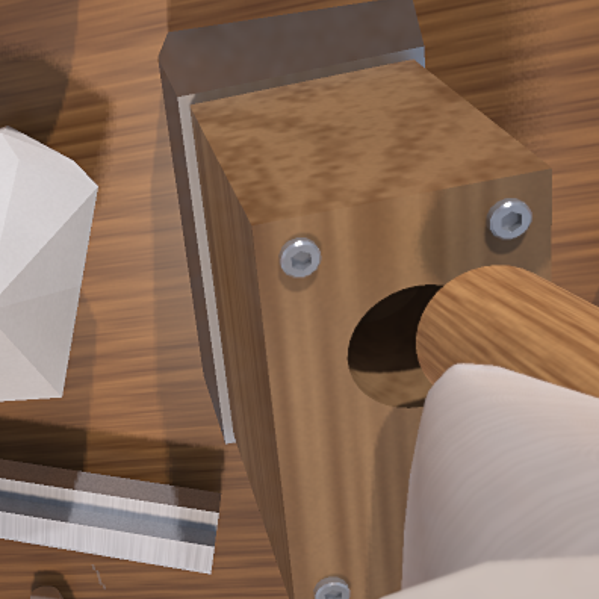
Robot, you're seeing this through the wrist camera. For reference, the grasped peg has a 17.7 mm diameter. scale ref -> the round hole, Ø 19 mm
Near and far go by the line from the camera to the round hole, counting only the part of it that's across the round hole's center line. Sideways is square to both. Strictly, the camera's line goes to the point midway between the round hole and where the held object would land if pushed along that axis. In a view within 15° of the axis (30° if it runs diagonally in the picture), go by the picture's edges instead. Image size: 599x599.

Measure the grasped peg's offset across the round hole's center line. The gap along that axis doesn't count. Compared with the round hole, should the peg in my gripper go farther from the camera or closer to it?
It should go farther from the camera.
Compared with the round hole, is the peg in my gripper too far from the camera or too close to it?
It's too close to the camera.
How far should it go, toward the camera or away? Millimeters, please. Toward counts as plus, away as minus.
-4.9 mm
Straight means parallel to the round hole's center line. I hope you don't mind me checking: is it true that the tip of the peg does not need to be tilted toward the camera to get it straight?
No
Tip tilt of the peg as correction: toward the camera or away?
As correction, the tip should be tilted 10° toward the camera.
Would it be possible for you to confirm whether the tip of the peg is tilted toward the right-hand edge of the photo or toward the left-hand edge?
It is tilted toward the left-hand edge.
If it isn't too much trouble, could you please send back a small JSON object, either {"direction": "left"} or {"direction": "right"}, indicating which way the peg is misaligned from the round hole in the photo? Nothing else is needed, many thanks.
{"direction": "right"}
